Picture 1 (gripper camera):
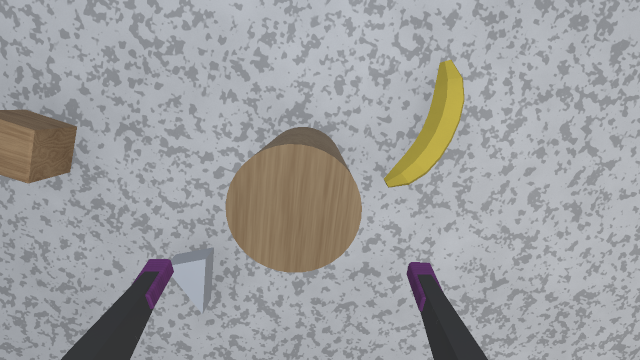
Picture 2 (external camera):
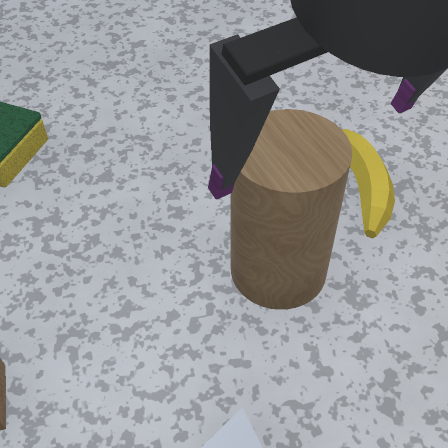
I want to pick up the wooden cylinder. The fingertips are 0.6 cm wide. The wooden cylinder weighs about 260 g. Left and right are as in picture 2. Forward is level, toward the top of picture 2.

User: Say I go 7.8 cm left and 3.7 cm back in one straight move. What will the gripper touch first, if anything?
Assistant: Nothing
